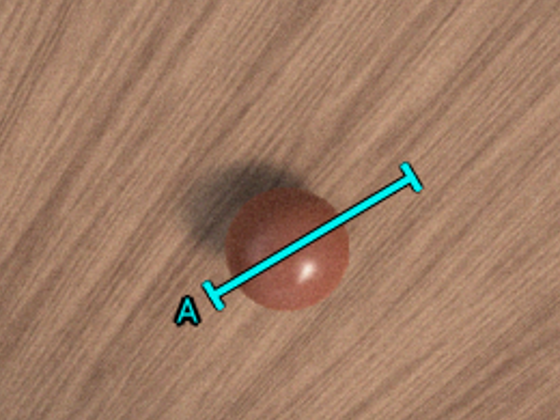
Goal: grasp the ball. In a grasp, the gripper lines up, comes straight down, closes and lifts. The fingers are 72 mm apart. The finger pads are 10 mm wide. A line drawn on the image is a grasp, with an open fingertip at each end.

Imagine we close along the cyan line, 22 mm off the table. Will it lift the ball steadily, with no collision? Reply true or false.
true
